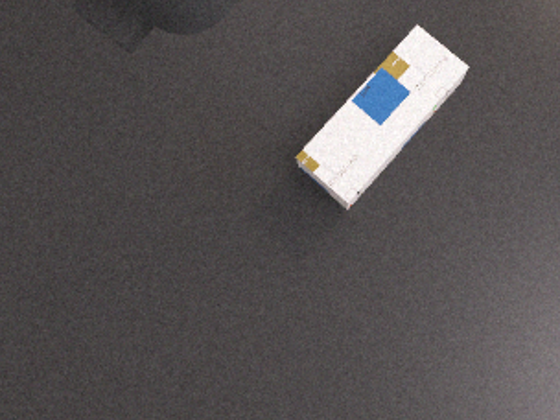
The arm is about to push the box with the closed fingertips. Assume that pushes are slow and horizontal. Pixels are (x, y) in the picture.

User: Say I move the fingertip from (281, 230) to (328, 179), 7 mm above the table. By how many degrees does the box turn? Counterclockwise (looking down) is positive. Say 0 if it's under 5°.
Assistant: 0
